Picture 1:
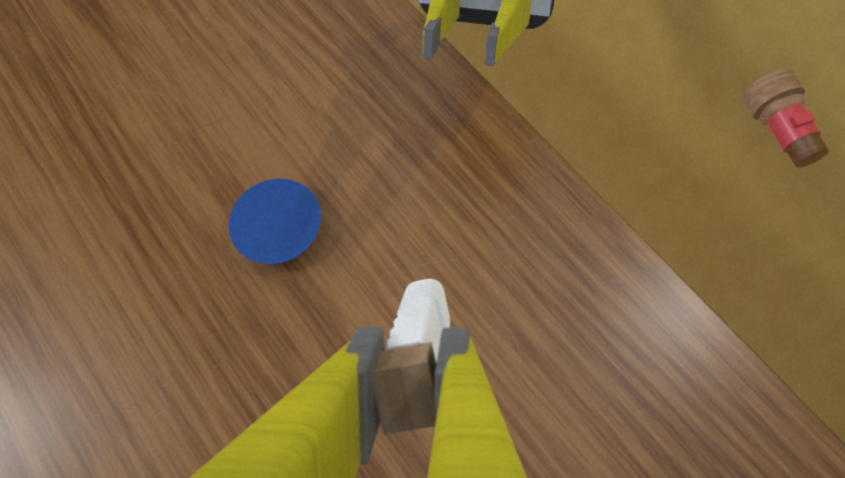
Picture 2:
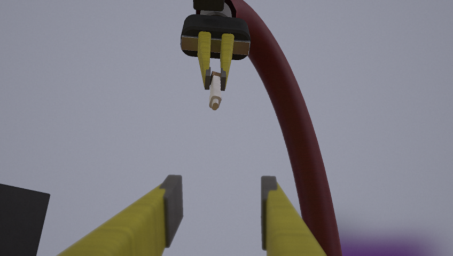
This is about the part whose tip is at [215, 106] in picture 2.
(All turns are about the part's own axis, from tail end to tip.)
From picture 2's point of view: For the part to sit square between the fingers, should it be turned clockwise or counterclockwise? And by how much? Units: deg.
counterclockwise, 11°

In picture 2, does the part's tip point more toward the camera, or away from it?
toward
